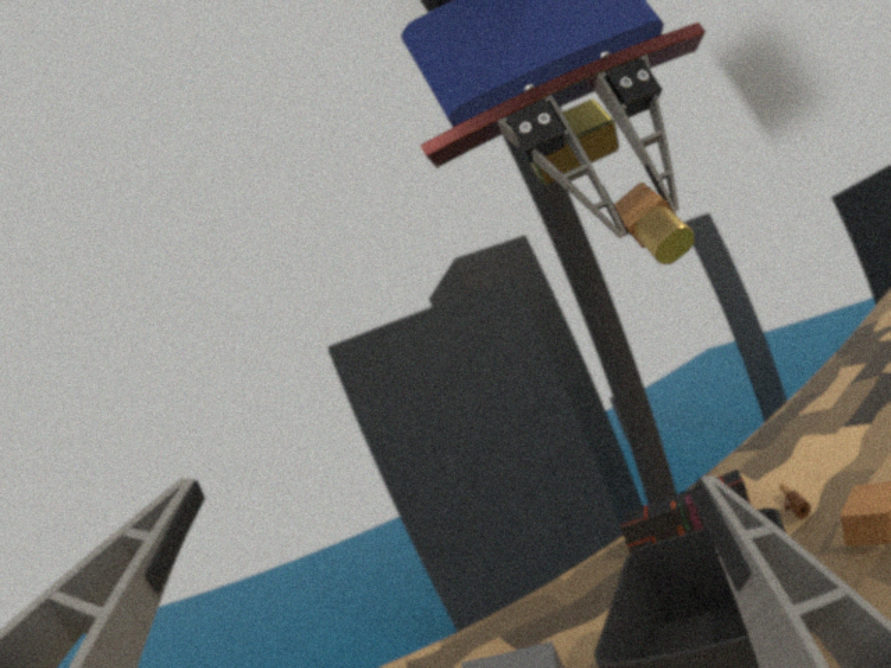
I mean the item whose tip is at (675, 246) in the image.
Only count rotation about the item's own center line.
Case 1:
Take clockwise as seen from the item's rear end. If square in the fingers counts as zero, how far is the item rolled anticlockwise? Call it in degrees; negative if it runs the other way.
-18
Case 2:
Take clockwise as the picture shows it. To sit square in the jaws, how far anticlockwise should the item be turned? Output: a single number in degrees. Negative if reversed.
-18
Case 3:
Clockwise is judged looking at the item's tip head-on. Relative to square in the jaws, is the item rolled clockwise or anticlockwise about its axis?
anticlockwise
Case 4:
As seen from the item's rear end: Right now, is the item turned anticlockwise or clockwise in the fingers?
clockwise
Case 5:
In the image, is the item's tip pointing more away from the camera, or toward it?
toward
